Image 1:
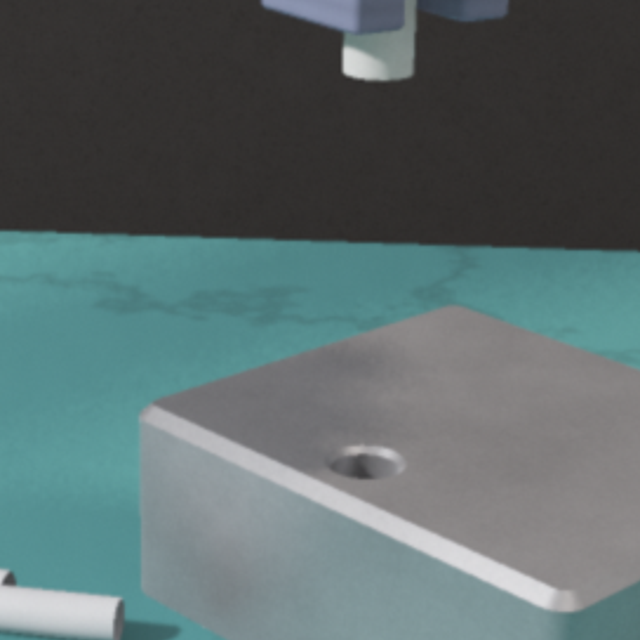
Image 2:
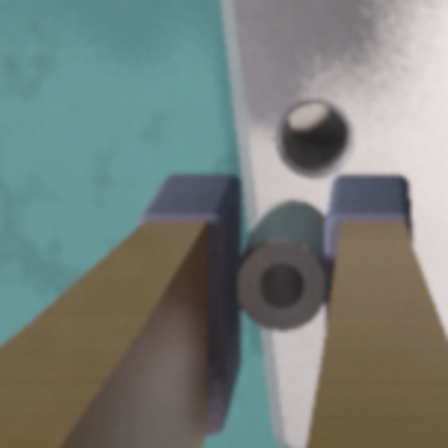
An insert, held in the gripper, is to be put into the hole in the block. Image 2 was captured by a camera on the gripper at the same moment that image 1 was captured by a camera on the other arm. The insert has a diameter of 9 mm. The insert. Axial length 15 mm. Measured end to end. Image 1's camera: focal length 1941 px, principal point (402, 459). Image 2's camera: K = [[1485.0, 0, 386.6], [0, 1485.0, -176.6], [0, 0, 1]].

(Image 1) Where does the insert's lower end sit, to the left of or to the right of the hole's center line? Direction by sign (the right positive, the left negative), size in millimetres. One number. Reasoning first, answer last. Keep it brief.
Tip at (378, 71), hole at (365, 462)
Gap along the axis ≈ 54.8 mm
Pushed straight in, it lands at (363, 460)
Its miss has a component of 2.5 px to the left
Scale that way ≈ 7.12 px/mm
Offset = 2.5 / 7.12 = 0.4 mm
So: -0.4
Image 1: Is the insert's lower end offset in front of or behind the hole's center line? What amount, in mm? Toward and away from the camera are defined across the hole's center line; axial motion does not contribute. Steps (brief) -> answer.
Image 1: tip at (378, 71), hole at (365, 462)
Image 2: tip at (291, 241), hole at (315, 139)
Let g be the gap along the axis, d the offset away from image 1's camera, and s the offset to the right in image 1
s ≈ -0.4 mm
In image 1 it looks 50.3 mm out along the axis: 0.91 g + 0.41 d = 50.3
In image 2 it looks 10.9 mm out along the axis: 0.21 g - 0.87 d + 0.44 s = 10.9
Solving: g = 55.0 mm, d = 0.6 mm
So: 0.6 mm behind
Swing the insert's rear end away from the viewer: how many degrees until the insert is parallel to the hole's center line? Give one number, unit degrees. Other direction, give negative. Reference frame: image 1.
0
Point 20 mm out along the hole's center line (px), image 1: (370, 327)
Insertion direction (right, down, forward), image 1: [-0.04, 0.91, 0.41]
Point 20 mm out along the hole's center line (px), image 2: (307, 172)
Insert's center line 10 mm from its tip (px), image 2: (285, 269)
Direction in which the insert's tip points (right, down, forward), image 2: [0.00, 0.00, 1.00]
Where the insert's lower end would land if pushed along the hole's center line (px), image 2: (316, 133)
